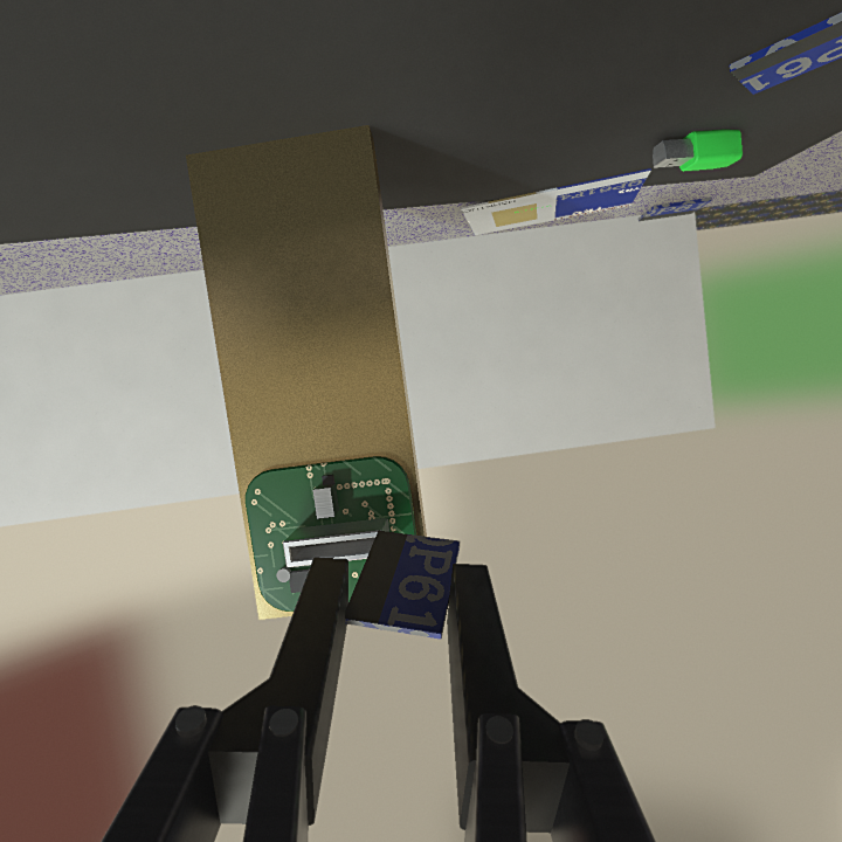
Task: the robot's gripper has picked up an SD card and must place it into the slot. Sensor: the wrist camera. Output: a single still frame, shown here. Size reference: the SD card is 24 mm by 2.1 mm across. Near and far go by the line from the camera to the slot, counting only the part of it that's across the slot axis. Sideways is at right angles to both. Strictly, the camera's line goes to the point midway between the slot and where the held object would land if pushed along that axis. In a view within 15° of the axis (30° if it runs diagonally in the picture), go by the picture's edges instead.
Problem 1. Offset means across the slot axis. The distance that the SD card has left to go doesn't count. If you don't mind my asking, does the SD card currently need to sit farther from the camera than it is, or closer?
farther
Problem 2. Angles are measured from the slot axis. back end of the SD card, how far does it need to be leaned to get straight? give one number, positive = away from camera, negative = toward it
-25°
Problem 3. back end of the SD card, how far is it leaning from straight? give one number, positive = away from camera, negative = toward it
+25°
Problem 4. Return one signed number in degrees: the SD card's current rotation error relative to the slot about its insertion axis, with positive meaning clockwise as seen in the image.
10
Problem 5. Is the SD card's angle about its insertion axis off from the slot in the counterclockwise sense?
No.
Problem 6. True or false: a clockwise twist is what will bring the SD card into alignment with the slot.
False
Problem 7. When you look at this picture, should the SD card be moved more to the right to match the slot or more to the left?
left
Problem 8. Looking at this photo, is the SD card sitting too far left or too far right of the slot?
It's sitting too far right.
